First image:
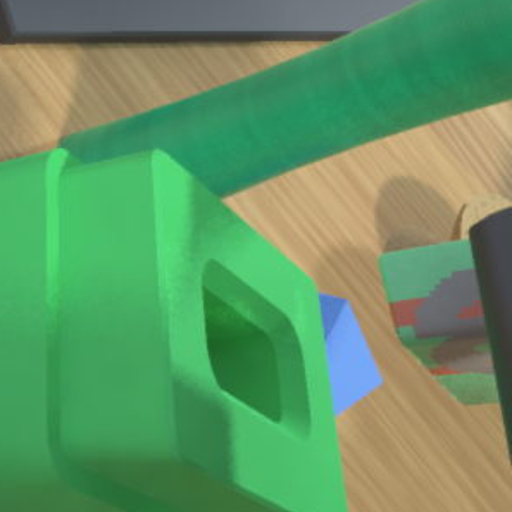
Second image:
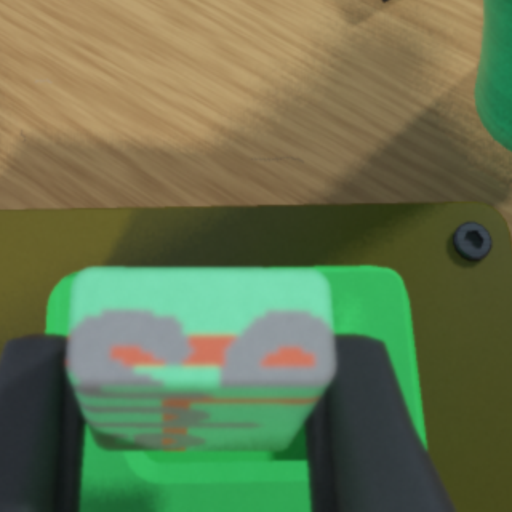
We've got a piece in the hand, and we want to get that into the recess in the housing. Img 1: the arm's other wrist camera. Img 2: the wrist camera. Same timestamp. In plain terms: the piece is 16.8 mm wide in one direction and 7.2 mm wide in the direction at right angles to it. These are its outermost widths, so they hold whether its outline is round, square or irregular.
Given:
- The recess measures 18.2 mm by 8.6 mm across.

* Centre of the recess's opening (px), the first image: (259, 353)
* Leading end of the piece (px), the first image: (420, 332)
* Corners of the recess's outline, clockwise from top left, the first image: (209, 272), (294, 336), (305, 428), (217, 372)
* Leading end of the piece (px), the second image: (192, 404)
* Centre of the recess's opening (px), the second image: (235, 410)
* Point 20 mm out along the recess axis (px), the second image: (243, 384)
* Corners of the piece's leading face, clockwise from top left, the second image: (96, 358), (288, 359), (293, 451), (91, 451)
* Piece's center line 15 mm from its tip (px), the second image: (196, 366)
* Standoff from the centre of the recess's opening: 12.9 mm
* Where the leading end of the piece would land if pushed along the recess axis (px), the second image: (192, 418)
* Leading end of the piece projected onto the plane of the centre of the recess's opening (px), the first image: (240, 346)
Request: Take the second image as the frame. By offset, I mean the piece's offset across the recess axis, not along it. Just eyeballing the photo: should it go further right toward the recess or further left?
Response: It should go further right.
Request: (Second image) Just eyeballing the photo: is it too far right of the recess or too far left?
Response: It's too far left.
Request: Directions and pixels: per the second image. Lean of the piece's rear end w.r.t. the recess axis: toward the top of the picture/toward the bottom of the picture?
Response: Up
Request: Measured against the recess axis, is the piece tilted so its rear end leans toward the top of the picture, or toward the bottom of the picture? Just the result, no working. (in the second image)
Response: Up
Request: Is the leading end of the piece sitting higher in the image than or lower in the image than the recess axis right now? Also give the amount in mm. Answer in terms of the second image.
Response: 0.7 mm lower
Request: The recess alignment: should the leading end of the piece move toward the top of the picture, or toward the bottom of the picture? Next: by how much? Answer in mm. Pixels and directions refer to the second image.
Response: 0.7 mm up
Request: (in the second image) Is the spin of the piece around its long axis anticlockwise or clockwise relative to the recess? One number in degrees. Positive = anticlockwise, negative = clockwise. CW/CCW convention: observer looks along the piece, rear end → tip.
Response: -1
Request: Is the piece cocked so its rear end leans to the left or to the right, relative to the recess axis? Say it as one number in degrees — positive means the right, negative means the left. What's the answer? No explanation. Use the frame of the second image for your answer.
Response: 1
